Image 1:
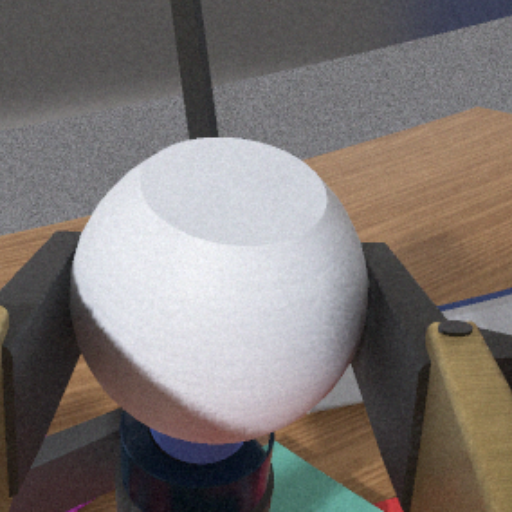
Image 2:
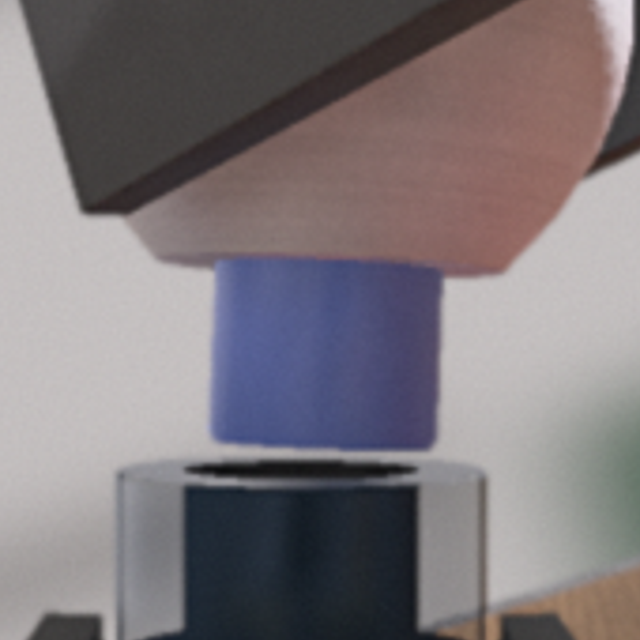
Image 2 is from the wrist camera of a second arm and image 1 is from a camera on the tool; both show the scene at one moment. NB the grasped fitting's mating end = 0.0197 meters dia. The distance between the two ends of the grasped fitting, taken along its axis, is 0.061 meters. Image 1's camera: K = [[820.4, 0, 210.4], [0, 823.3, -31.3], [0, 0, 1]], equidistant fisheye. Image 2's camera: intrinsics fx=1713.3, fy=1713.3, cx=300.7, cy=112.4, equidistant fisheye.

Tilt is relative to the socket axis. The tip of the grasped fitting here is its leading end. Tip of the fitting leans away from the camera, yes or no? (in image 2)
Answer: No

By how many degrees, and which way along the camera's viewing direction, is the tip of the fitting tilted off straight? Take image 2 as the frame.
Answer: 2° toward the camera

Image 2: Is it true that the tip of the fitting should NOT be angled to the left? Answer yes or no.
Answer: yes

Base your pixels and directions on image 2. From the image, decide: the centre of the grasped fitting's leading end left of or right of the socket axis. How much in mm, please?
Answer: 1.8 mm right

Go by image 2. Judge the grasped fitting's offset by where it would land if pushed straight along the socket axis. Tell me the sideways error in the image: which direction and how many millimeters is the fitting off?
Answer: Right, 1.8 mm
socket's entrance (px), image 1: (197, 426)
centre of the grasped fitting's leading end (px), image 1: (198, 427)
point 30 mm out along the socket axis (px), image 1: (203, 325)
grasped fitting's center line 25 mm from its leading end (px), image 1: (210, 345)
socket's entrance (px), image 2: (301, 469)
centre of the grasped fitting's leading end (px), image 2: (322, 445)
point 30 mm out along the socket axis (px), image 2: (301, 122)
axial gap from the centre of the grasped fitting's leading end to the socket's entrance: 2.1 mm
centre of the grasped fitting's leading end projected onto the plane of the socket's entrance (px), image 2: (322, 470)
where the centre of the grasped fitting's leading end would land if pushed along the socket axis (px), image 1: (197, 433)
